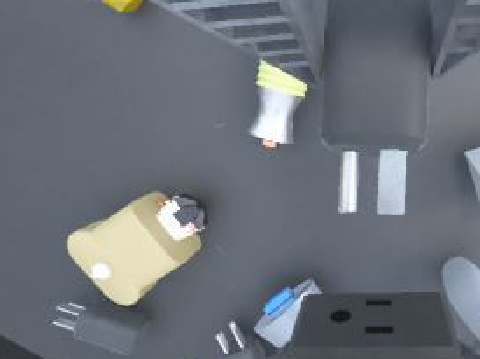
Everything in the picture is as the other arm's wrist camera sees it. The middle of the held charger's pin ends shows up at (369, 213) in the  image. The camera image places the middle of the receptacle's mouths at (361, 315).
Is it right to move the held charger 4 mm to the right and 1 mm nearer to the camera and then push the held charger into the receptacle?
Not yet. That move goes the wrong way. Swing the held charger's rear end 5° to the left and 21° nearer to the camera, pivoting on its tip. Move the held charger 4 mm to the left and 1 mm nearer to the camera. Then push it straight in.
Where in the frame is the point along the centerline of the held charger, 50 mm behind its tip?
(378, 21)
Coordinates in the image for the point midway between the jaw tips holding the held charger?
(377, 69)
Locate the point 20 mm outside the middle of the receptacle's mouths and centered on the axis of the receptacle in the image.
(358, 253)
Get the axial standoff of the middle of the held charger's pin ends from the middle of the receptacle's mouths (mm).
31 mm
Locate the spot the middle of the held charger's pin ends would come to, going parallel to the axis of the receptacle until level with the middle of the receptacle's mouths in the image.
(373, 312)
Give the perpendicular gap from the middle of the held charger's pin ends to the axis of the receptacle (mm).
4 mm
